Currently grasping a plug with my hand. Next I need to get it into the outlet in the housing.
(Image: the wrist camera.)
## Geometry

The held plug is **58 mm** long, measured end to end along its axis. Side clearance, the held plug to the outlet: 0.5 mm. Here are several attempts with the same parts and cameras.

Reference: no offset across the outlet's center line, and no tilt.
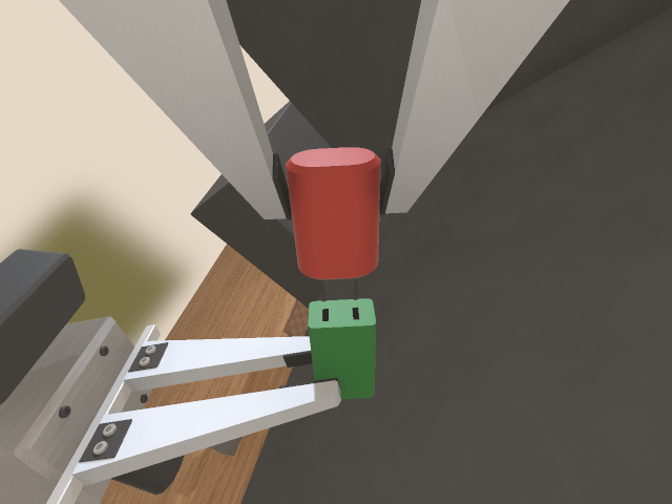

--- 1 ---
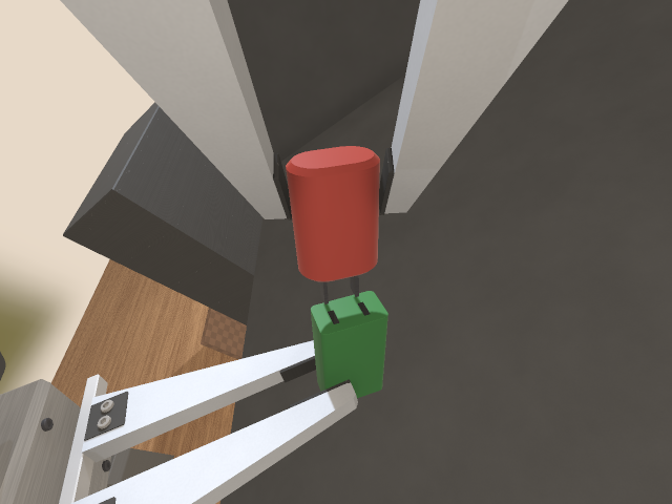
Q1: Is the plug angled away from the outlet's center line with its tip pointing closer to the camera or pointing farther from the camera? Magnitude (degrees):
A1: Closer, 2°
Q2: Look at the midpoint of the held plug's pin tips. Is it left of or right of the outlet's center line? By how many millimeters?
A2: Left, 3.4 mm
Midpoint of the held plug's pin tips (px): [339, 296]
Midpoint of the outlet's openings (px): [348, 312]
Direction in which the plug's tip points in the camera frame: [0.04, 0.83, 0.55]

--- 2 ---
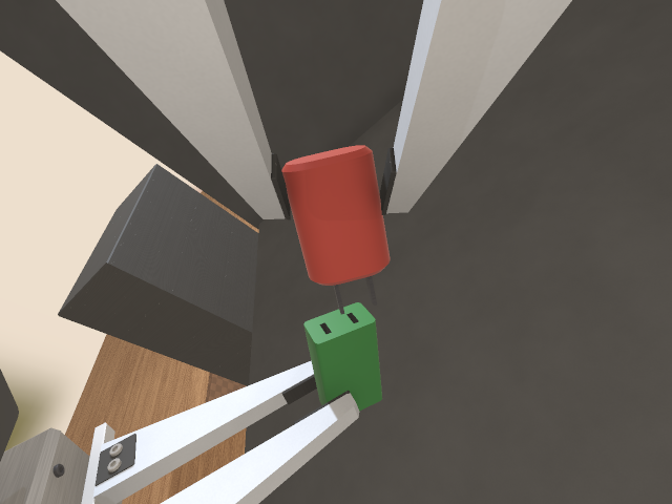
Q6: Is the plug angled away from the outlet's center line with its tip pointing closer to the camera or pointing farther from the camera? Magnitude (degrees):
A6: Closer, 6°
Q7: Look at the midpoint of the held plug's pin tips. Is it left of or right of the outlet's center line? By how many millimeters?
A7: Right, 8.2 mm
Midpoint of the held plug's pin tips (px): [357, 306]
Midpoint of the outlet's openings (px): [339, 323]
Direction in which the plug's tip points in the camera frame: [0.20, 0.91, 0.37]

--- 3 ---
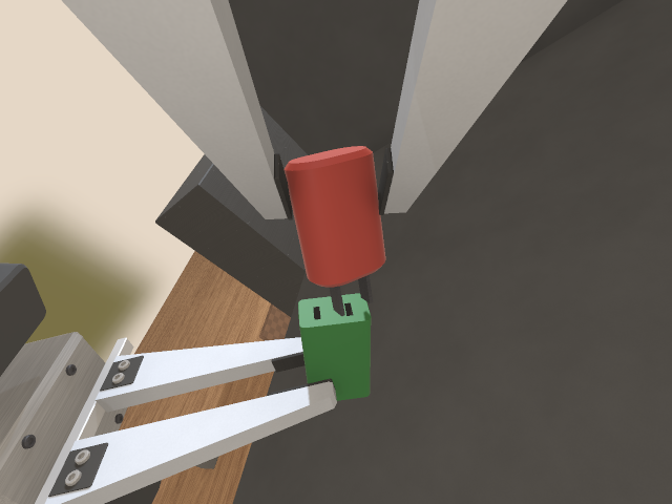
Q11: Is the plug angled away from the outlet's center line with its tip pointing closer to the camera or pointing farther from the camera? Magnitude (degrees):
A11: Closer, 12°
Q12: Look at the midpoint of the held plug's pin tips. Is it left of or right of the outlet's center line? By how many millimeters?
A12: Right, 8.1 mm
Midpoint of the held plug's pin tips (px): [353, 306]
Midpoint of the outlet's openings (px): [332, 311]
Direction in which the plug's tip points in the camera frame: [0.16, 0.91, 0.37]

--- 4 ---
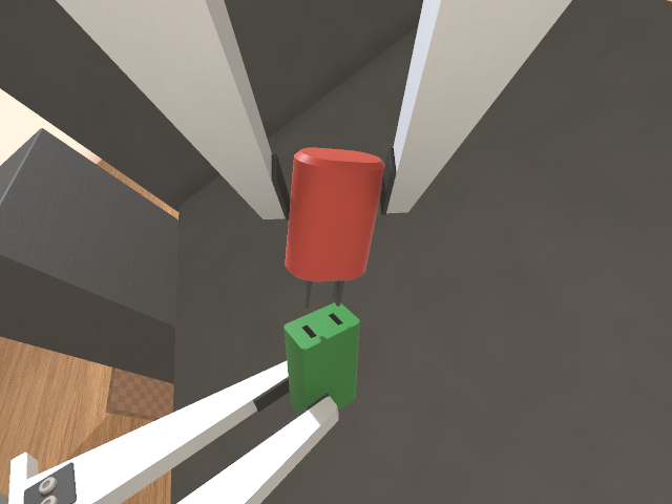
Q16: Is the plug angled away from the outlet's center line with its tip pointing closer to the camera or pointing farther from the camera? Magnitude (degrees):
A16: Closer, 4°
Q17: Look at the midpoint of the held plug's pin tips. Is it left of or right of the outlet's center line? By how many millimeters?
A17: Left, 0.7 mm
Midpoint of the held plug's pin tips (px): [320, 303]
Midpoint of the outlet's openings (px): [322, 325]
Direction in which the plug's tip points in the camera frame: [-0.14, 0.89, 0.44]

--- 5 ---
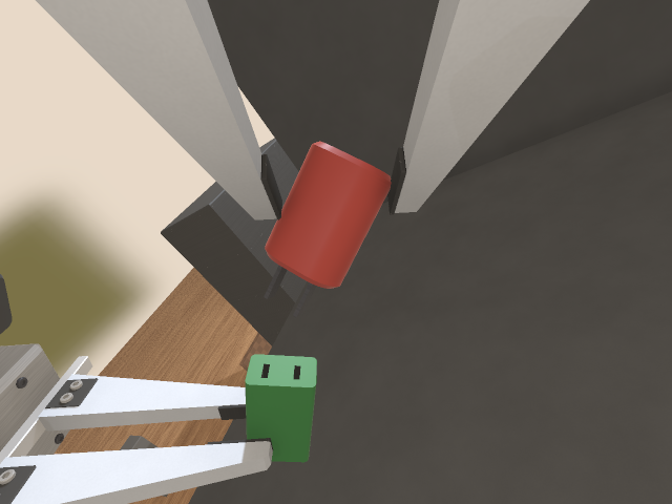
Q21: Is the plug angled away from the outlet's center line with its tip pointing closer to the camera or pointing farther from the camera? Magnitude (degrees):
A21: Closer, 13°
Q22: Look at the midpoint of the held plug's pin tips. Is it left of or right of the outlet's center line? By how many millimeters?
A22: Left, 0.2 mm
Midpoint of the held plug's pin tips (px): [283, 306]
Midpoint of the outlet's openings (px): [281, 371]
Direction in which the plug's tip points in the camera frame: [-0.44, 0.88, 0.19]

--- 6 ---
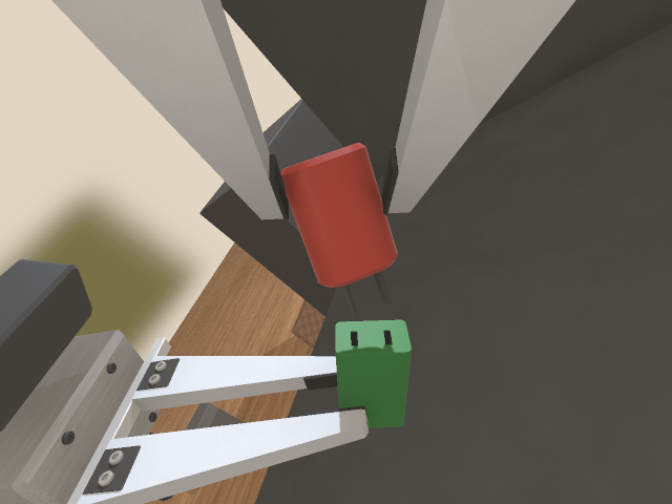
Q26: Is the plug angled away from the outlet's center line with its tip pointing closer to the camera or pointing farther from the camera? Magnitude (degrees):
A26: Closer, 16°
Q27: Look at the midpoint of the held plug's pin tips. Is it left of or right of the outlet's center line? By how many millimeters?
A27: Left, 0.1 mm
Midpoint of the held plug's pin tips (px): [371, 308]
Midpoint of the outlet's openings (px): [371, 337]
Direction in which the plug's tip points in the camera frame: [0.32, 0.91, 0.26]

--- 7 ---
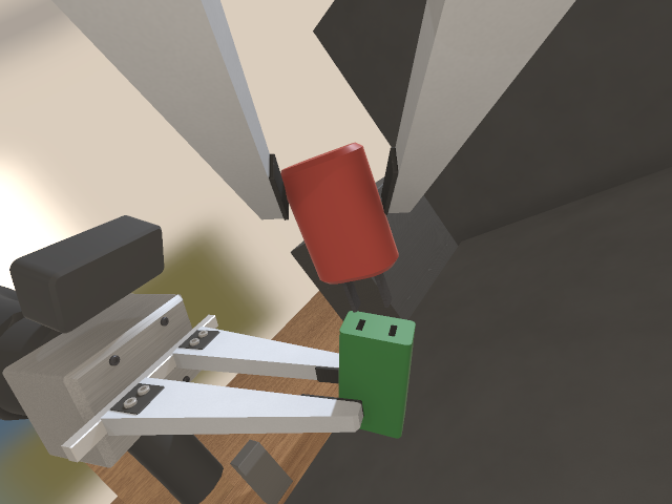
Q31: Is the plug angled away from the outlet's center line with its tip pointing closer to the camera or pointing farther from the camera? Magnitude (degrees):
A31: Closer, 3°
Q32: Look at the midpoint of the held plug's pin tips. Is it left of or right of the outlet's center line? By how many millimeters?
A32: Left, 1.9 mm
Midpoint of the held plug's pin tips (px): [372, 306]
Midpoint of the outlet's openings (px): [376, 327]
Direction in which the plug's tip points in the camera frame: [0.34, 0.89, 0.29]
